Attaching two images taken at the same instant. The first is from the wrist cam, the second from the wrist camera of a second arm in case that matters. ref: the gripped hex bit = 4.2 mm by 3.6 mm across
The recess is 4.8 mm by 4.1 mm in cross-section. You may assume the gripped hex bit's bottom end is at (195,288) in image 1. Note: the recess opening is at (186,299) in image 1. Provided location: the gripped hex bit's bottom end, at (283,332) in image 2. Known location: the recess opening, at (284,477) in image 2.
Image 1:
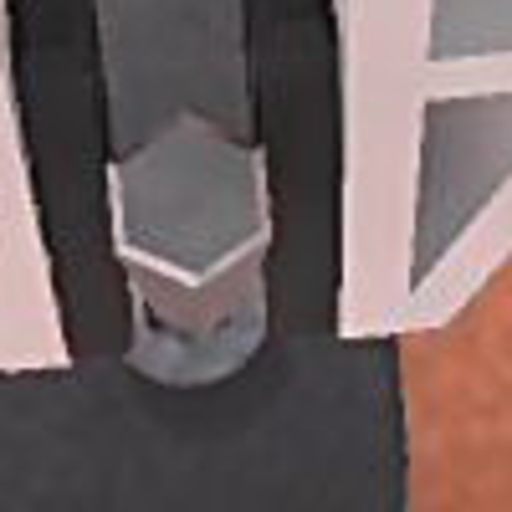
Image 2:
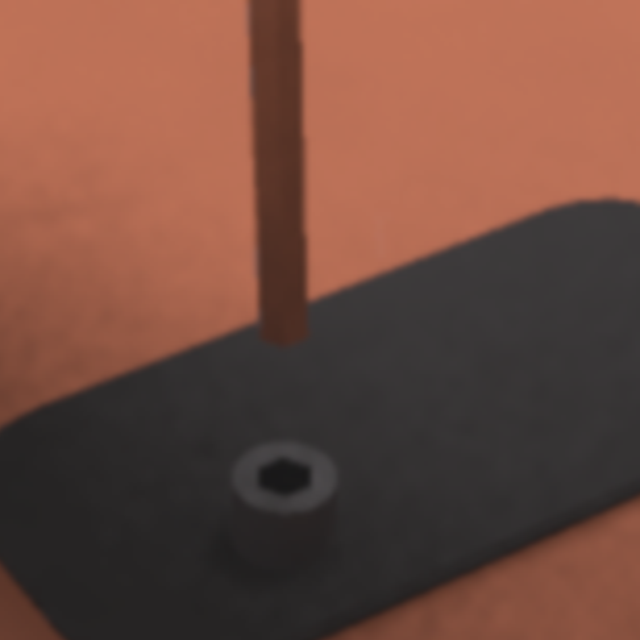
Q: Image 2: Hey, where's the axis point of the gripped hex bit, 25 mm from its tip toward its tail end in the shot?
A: (275,57)
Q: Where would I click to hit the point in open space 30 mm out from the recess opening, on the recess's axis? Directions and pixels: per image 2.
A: (293,161)
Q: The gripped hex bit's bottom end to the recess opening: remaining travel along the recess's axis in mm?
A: 15.0 mm
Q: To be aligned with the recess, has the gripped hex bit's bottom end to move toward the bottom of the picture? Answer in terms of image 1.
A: No
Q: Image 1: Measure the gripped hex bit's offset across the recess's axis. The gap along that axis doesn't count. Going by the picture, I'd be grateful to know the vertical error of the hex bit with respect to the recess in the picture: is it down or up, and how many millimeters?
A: Down, 0.7 mm
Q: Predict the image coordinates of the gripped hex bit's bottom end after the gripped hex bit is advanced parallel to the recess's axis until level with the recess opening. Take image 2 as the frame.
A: (279,484)
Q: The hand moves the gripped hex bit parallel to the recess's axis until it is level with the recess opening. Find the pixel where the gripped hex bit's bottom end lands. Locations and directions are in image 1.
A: (198,314)
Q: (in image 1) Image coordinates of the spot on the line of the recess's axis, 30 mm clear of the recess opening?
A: (177,235)
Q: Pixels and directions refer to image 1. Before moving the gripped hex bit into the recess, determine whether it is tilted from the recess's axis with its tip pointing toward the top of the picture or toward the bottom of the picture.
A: Up
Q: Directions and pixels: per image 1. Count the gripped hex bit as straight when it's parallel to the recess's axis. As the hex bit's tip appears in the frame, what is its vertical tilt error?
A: Tip tilted up
